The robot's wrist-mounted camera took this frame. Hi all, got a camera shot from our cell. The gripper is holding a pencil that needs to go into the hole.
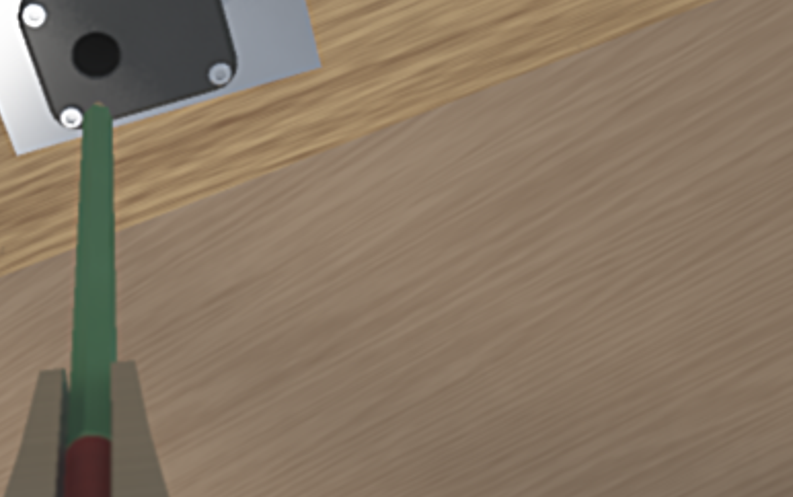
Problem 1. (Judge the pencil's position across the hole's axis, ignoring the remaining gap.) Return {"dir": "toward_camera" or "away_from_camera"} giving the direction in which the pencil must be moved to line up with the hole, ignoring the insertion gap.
{"dir": "toward_camera"}

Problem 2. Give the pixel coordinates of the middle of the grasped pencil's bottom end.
(98, 102)

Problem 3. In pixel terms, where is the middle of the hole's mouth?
(96, 55)

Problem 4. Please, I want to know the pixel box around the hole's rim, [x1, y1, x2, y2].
[72, 33, 120, 78]

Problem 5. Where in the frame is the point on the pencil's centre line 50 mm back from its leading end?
(96, 193)

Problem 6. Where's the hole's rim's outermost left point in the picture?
(72, 55)

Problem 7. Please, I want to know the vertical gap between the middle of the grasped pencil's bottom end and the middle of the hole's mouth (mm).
13 mm

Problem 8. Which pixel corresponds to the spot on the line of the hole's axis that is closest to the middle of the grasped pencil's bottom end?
(96, 73)

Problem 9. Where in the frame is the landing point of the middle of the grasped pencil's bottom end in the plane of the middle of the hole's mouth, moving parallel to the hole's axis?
(98, 83)

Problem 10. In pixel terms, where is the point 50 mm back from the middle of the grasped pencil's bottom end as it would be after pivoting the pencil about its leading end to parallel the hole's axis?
(96, 193)
